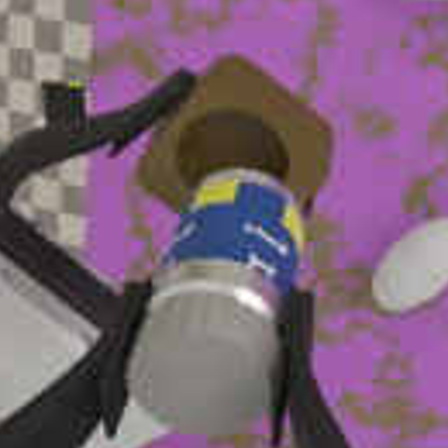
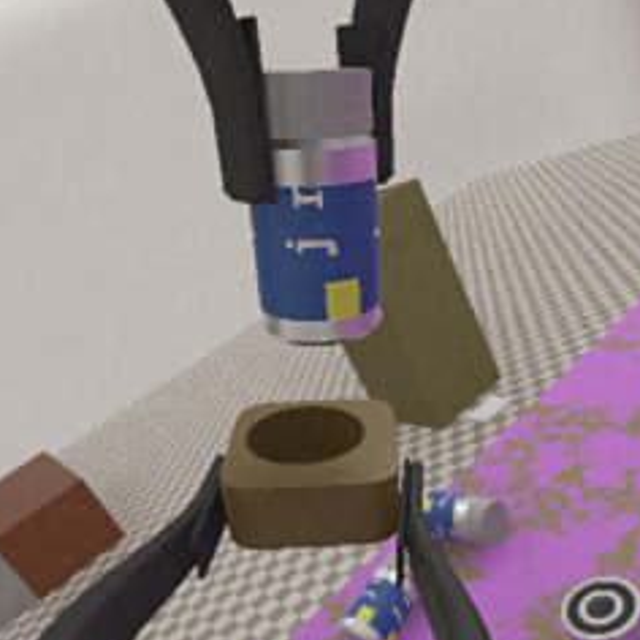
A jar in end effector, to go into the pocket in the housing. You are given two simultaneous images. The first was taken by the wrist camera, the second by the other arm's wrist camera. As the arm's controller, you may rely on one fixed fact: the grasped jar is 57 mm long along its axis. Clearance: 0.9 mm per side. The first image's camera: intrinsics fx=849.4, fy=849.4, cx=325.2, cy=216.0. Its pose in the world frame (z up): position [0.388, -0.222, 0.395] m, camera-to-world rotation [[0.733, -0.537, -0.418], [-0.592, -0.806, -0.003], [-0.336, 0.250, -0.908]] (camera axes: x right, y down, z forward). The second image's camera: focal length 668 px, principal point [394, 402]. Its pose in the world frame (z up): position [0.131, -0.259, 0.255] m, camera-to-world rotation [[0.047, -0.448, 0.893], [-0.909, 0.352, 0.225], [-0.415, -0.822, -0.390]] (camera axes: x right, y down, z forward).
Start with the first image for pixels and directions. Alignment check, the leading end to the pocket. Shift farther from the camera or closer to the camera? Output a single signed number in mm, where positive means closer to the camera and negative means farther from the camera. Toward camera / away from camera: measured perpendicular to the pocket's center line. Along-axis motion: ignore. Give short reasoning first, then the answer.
The first image: leading end at [246, 216], pocket at [232, 160]
The second image: leading end at [322, 326], pocket at [305, 433]
Let g be the gap along the axis, d the offset away from the first image's camera, and s the offset to the right in the first image
s ≈ 7.5 mm
In the first image it looks 11.8 mm out along the axis: 0.52 g + 0.85 d - 0.03 s = 11.8
In the second image it looks 26.0 mm out along the axis: 0.88 g - 0.46 d + 0.15 s = 26.0
Solving: g = 27.0 mm, d = -2.4 mm
So: -2.4
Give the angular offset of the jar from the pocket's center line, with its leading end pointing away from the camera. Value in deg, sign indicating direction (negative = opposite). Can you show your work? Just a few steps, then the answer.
If it were straight, the jar would be seen about 35° from end-on
It's seen about 36° from end-on
Its tail end leans 36 - 35 = 1° farther from the camera, so its leading end points closer to the camera
So: -1
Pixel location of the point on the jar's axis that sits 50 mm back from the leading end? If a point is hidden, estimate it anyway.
[206, 360]
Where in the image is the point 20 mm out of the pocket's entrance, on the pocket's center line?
[219, 200]
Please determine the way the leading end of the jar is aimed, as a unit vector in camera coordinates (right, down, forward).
[0.08, -0.56, 0.82]
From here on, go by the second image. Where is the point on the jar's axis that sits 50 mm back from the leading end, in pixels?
[307, 107]
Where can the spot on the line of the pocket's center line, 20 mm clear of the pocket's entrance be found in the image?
[299, 362]
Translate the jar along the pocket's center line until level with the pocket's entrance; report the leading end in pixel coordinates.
[328, 422]
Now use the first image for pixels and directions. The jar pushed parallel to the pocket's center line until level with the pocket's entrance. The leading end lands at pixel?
[261, 161]
